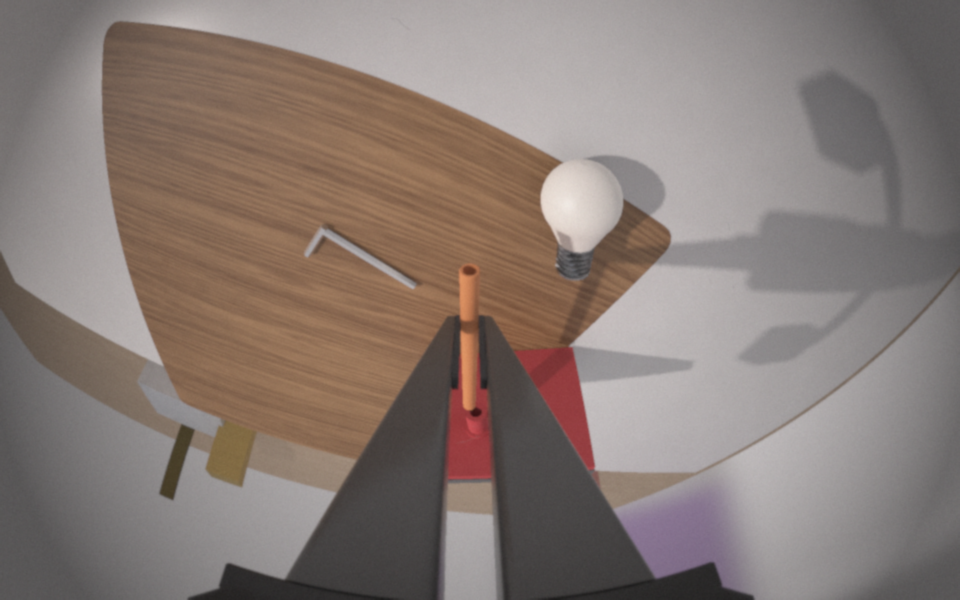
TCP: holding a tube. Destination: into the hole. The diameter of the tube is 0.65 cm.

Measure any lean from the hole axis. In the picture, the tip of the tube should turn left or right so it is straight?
right
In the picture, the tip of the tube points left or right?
left
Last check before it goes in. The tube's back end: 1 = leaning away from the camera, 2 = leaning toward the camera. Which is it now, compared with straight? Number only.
2
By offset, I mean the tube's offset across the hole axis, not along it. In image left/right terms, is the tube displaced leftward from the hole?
Yes
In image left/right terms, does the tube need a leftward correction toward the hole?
No
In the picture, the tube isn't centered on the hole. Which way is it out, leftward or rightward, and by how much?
Leftward, 3 mm
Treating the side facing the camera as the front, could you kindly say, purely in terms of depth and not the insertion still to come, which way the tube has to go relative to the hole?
Toward the front
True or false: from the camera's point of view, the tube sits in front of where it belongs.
False
